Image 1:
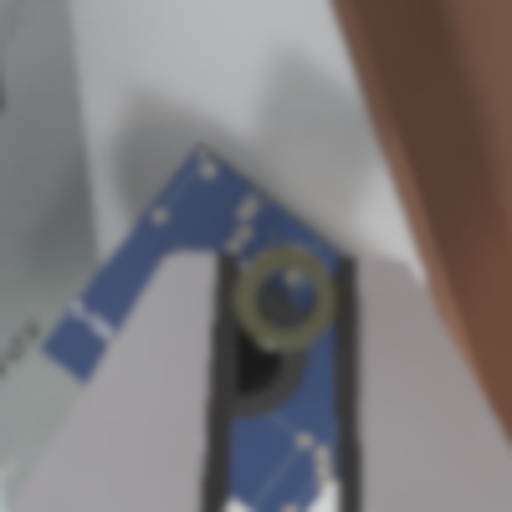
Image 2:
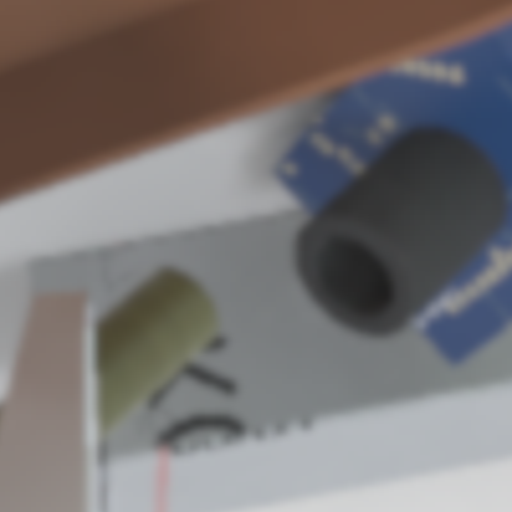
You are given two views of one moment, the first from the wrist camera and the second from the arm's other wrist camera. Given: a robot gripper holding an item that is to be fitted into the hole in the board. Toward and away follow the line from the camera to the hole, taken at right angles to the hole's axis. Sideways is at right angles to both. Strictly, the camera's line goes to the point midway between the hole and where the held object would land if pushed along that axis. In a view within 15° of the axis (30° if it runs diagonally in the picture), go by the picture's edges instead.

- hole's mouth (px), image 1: (241, 353)
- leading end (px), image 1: (286, 287)
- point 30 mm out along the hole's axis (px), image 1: (232, 385)
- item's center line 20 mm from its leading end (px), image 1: (286, 297)
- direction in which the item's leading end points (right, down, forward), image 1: [-0.01, -0.04, 1.00]
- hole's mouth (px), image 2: (352, 278)
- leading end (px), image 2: (182, 305)
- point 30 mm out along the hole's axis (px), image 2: (157, 467)
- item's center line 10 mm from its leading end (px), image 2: (111, 367)
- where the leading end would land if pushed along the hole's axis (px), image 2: (282, 214)
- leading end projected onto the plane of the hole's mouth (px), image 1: (287, 279)

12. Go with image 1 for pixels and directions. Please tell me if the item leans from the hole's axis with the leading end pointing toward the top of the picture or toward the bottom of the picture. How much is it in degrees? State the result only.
down, 1°

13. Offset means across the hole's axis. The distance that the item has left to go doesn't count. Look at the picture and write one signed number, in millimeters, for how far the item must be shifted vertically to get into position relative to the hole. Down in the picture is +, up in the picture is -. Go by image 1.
+7.4 mm

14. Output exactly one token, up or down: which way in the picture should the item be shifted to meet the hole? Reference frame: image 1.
down

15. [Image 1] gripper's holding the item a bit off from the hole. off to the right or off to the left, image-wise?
to the right
